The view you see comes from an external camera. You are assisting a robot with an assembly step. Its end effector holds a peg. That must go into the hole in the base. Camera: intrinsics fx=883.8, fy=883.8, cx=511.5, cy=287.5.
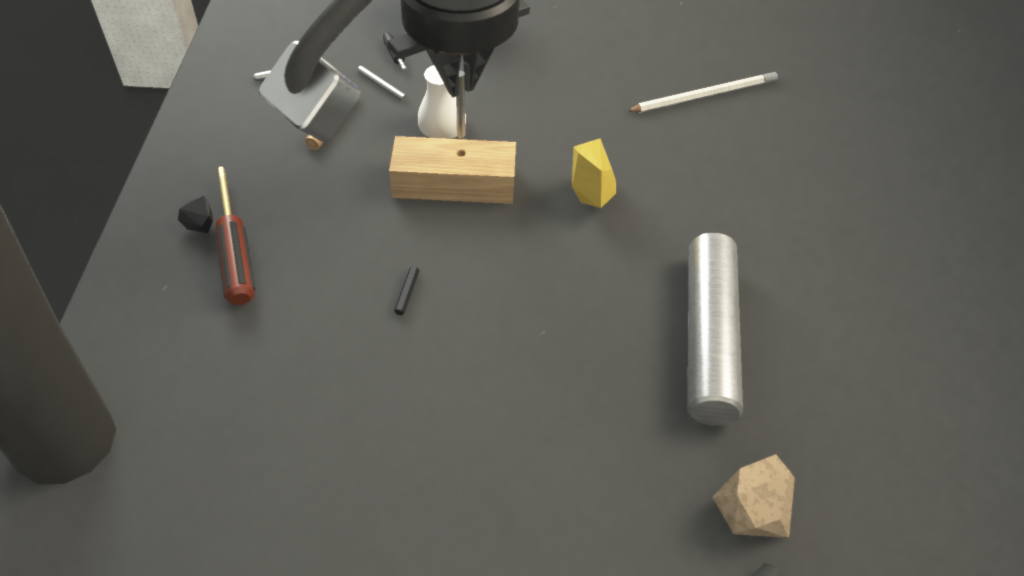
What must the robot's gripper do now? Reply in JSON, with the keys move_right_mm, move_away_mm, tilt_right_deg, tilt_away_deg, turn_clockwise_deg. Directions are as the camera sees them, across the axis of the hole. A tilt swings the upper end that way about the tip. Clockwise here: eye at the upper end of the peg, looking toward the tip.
{"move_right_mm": -0.2, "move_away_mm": -0.1, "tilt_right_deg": 0, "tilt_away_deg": 0, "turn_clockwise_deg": 0}
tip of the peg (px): [461, 136]
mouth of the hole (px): [461, 152]
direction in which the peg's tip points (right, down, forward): [-0.03, 0.63, 0.78]
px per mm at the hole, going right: 1.4
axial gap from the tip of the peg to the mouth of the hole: 14.5 mm
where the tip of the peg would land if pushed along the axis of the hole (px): [461, 152]
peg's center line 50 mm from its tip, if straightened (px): [460, 77]
